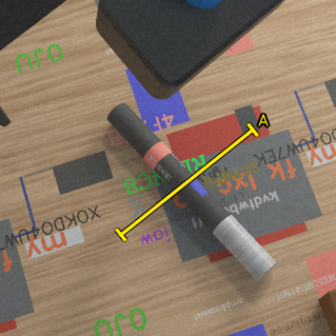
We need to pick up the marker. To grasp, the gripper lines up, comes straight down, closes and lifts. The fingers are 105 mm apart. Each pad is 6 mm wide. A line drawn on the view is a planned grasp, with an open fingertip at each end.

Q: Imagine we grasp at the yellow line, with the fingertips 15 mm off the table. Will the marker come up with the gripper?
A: No.
